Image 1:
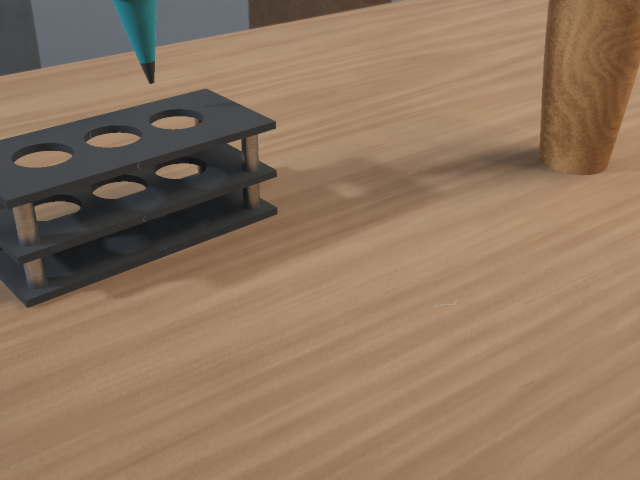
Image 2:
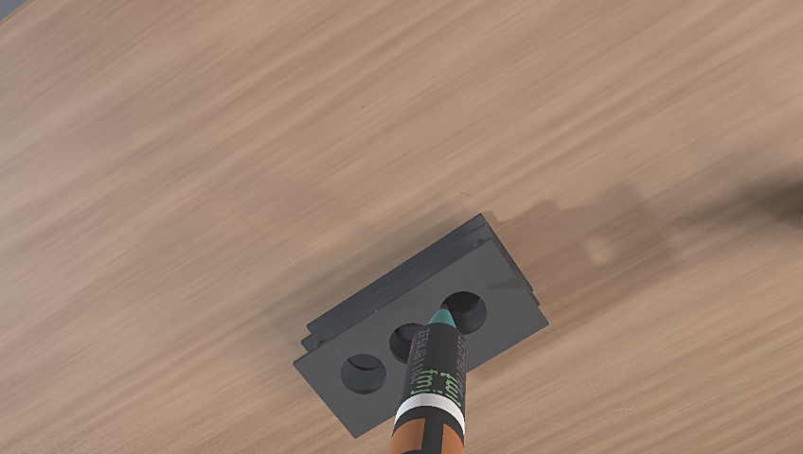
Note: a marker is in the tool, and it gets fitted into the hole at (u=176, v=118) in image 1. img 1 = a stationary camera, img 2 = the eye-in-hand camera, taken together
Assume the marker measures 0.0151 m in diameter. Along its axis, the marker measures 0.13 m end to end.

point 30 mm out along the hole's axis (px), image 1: (168, 14)
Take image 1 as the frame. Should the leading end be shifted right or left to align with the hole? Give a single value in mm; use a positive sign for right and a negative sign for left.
6.1
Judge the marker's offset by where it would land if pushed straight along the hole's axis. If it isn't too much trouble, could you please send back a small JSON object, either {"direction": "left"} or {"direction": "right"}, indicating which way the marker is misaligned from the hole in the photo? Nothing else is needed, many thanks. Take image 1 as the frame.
{"direction": "left"}
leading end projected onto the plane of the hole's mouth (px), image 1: (154, 111)
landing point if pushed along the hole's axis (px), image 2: (443, 295)
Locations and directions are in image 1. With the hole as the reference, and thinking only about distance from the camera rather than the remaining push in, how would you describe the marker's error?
Further from the camera than the target
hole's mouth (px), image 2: (463, 313)
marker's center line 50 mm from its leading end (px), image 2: (433, 396)
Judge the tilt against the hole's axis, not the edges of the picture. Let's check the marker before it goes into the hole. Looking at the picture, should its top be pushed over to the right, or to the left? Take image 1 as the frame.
Right
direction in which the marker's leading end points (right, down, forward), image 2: [0.12, -0.30, 0.95]
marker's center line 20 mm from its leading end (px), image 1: (137, 13)
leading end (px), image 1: (151, 82)
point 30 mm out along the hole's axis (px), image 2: (471, 359)
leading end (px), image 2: (444, 306)
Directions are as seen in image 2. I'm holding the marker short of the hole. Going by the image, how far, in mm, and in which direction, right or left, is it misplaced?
5.6 mm, left
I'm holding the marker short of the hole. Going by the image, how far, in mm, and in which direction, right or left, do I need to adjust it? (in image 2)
5.6 mm, right
